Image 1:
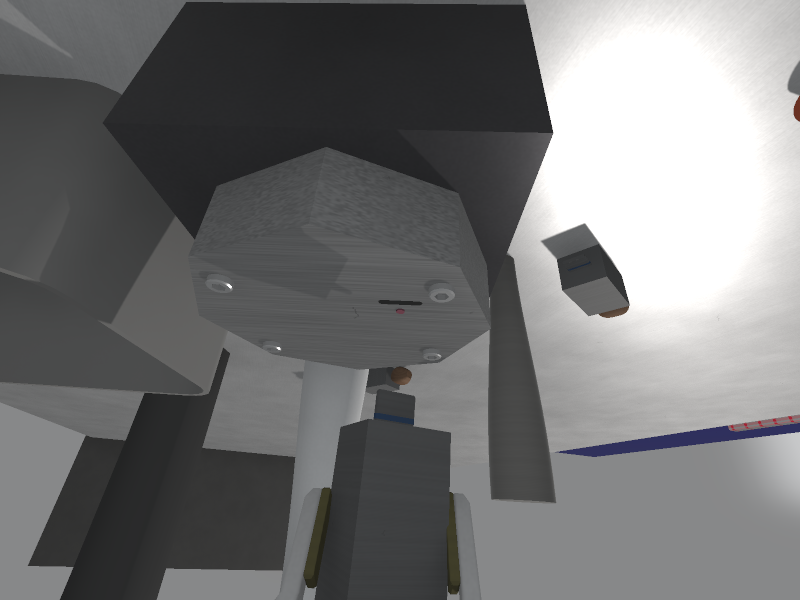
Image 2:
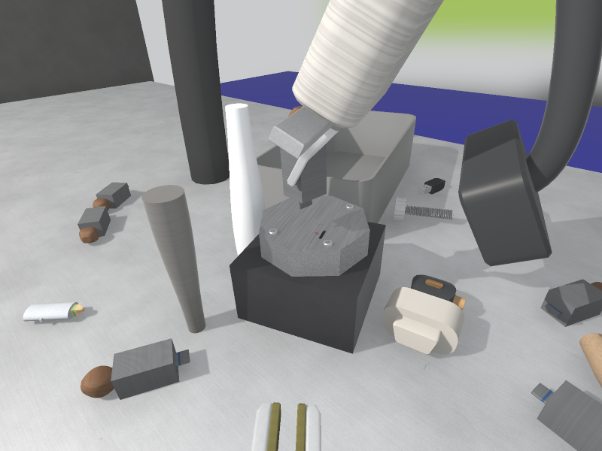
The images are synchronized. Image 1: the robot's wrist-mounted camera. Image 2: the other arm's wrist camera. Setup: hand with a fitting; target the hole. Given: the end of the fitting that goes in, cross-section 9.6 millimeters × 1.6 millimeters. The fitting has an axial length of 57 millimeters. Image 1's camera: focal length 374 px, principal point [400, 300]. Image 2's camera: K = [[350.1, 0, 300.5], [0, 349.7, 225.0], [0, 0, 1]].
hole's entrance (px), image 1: [400, 302]
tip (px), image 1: [396, 393]
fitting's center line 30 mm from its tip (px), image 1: [382, 550]
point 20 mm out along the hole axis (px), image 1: [394, 391]
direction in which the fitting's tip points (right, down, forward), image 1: [0.09, -0.89, 0.45]
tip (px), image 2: [305, 206]
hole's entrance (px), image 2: [322, 234]
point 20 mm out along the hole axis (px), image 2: [322, 205]
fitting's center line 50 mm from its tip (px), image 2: [301, 121]
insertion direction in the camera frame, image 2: [0.02, 0.85, 0.52]
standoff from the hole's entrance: 17.5 mm
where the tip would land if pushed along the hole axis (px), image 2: [306, 231]
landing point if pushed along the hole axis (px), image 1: [401, 323]

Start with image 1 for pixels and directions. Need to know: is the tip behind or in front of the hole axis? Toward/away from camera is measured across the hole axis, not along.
behind

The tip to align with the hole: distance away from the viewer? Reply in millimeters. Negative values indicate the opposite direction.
-10.7

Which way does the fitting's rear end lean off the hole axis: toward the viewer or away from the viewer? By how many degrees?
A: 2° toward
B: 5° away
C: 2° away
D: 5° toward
C

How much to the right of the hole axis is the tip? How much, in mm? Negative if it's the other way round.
+0.5

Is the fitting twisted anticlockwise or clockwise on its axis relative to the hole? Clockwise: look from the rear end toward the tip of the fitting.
clockwise

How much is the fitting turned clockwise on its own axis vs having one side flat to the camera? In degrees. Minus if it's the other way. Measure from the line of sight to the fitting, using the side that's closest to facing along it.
+25

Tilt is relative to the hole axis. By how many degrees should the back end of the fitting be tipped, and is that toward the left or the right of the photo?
2°, toward the right.

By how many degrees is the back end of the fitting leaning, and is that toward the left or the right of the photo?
2°, toward the left.

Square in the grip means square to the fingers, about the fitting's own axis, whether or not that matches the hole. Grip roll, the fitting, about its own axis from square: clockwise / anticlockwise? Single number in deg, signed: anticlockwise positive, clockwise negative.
-28
